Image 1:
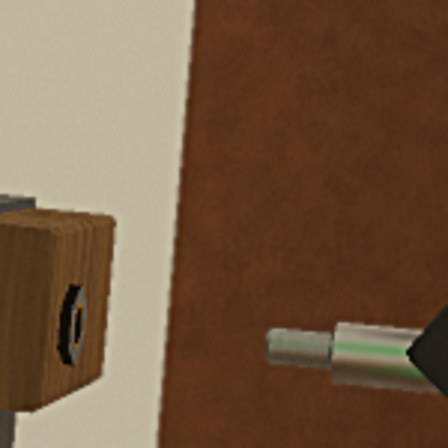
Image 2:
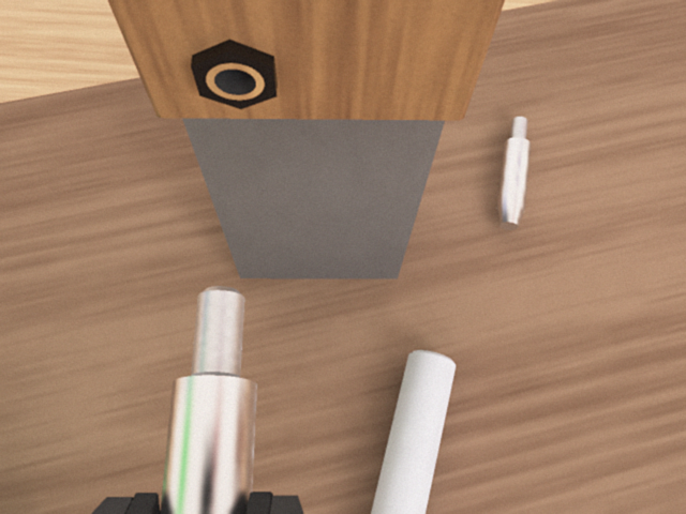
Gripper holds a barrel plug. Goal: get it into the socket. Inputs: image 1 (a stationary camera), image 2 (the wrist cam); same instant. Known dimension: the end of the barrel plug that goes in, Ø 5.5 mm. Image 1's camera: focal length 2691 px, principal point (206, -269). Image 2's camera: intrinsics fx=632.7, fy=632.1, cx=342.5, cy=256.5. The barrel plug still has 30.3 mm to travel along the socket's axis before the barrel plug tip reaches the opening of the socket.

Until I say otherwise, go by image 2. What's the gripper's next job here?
It's lined up and straight, so slide it straight in.
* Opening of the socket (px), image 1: (78, 325)
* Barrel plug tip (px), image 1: (266, 345)
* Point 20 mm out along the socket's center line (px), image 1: (201, 338)
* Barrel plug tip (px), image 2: (221, 291)
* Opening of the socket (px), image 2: (235, 82)
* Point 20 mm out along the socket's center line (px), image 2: (226, 213)
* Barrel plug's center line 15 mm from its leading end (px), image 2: (212, 420)
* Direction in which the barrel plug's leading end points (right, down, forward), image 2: [-0.01, -0.93, 0.38]
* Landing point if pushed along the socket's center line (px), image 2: (236, 82)
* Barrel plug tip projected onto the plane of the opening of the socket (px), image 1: (78, 325)
